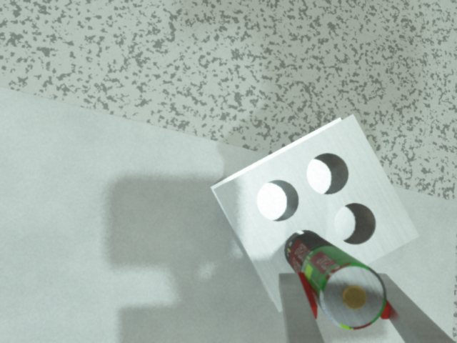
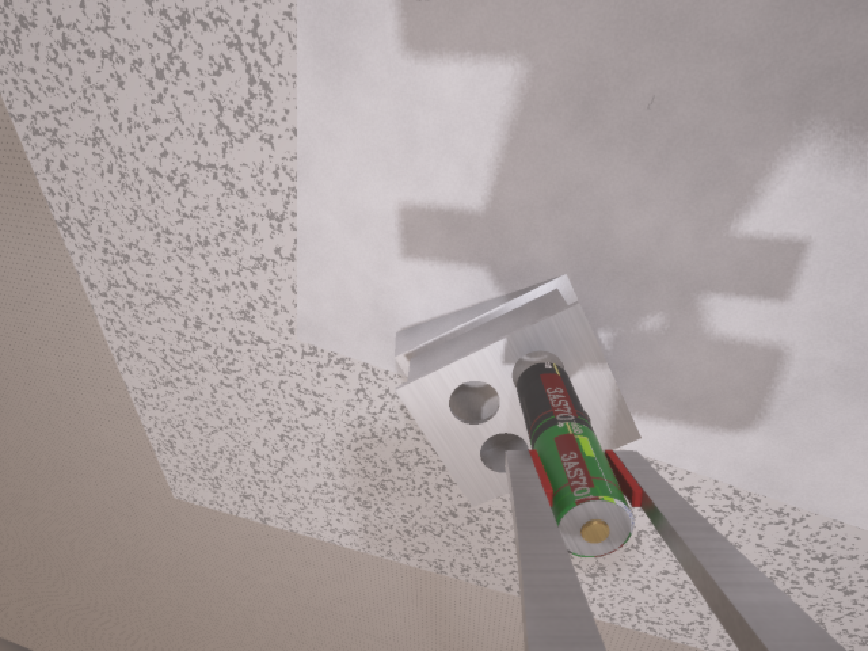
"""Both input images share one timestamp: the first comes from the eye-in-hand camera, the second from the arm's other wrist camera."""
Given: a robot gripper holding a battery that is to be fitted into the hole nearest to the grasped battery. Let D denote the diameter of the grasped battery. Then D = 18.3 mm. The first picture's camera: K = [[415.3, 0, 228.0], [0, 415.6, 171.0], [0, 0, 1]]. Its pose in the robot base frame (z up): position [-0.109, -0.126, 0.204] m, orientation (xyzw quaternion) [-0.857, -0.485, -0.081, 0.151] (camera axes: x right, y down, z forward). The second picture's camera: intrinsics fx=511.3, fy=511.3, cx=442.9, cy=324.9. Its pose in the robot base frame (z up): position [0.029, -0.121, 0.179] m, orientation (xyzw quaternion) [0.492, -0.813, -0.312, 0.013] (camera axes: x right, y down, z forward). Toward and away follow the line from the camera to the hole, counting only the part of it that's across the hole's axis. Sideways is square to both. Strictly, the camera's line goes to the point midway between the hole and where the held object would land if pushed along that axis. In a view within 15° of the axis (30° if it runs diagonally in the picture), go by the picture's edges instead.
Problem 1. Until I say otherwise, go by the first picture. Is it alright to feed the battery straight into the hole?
Yes. It's lined up and straight, so push it straight in.
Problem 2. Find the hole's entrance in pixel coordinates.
(305, 250)
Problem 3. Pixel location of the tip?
(308, 253)
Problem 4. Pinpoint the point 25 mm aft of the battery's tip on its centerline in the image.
(321, 266)
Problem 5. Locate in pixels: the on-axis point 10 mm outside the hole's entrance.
(309, 254)
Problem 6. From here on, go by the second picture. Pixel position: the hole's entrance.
(538, 374)
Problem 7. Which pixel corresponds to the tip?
(542, 385)
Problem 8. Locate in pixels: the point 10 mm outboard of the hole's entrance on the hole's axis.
(543, 388)
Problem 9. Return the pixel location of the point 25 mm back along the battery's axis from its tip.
(558, 427)
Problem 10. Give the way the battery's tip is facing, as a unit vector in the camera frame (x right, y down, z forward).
[0.00, -0.39, 0.92]
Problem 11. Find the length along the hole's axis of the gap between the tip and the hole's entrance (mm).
8.0 mm
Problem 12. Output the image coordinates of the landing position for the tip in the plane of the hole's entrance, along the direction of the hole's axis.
(539, 374)
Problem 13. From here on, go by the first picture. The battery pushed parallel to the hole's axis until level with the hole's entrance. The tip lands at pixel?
(304, 250)
